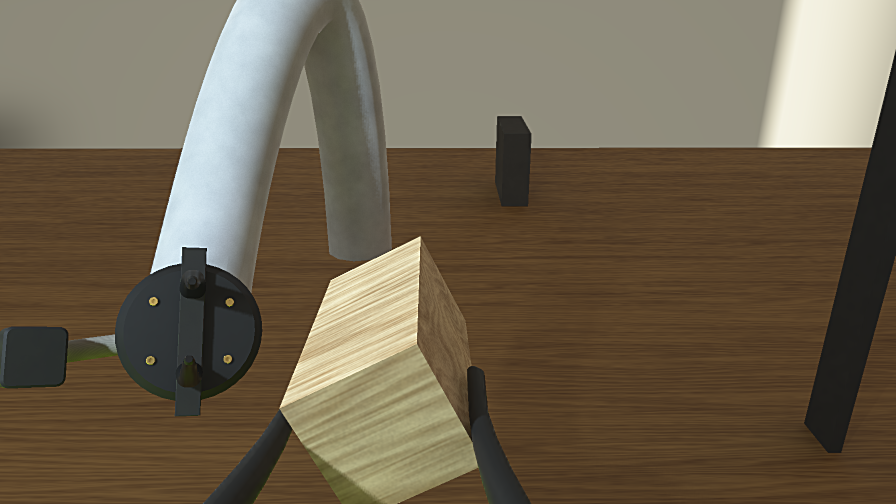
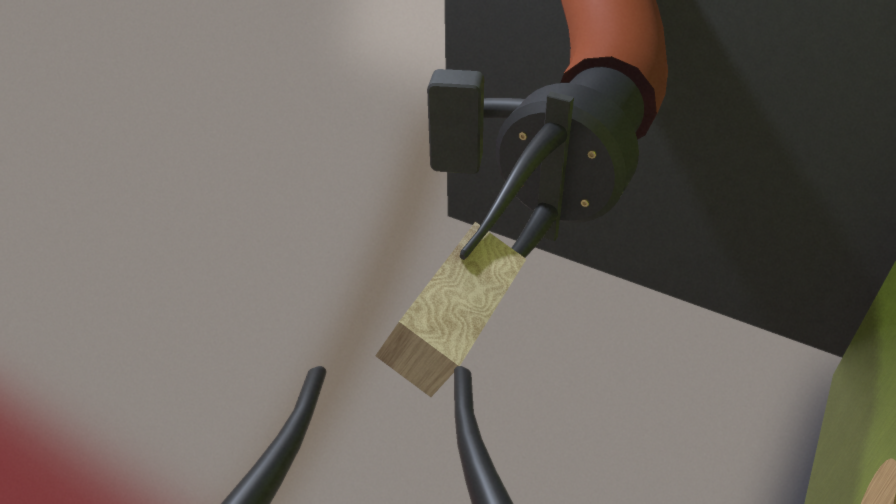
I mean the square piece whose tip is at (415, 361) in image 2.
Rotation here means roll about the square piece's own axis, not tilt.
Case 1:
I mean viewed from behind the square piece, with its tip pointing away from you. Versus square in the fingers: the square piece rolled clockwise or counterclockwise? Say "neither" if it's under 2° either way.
counterclockwise
